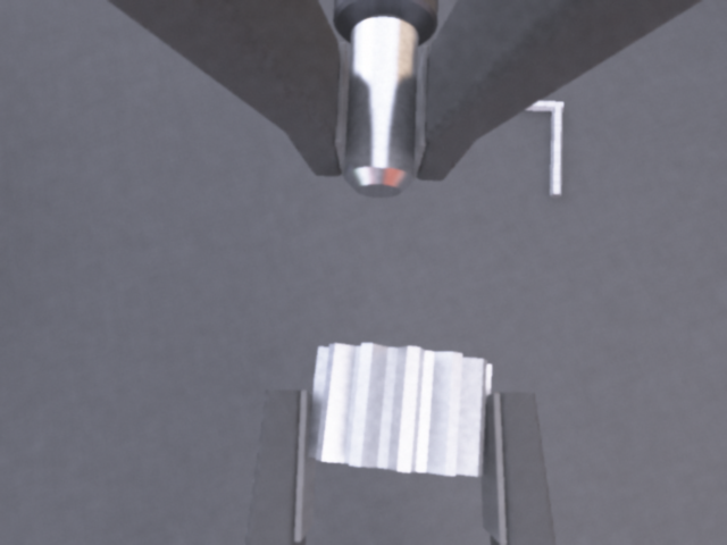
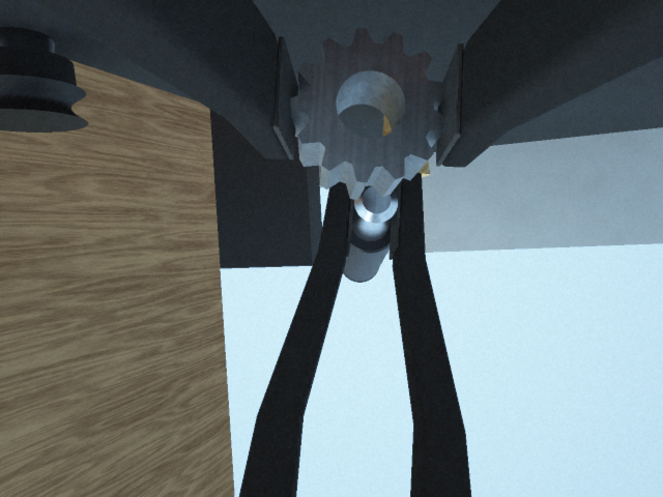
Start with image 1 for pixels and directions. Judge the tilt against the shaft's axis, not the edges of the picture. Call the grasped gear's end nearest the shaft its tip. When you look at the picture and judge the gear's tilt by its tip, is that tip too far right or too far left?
The tip is too far right.
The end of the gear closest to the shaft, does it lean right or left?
It leans right.
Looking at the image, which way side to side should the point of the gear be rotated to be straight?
Left
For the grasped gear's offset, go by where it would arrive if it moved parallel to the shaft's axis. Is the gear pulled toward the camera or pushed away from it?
pushed
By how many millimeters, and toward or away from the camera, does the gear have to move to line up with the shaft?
7 mm toward the camera.
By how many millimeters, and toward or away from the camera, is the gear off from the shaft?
7 mm away from the camera.
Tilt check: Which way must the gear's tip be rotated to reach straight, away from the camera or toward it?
The tip must be rotated 5° toward the camera.
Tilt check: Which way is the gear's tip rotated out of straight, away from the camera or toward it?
The tip is rotated 5° away from the camera.
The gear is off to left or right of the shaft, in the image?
Right
